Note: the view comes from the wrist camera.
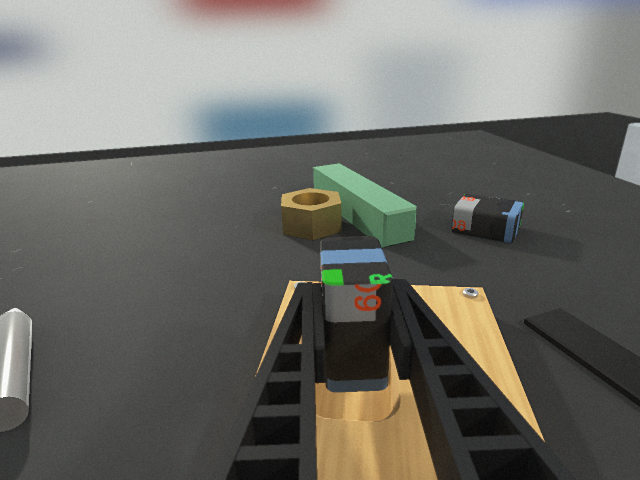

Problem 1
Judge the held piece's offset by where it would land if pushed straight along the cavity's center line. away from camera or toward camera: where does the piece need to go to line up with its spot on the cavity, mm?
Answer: away from camera, 5.7 mm

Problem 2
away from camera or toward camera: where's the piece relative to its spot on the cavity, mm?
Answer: toward camera, 5.7 mm

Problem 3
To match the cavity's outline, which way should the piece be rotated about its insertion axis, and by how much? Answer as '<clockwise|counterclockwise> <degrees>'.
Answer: clockwise 8
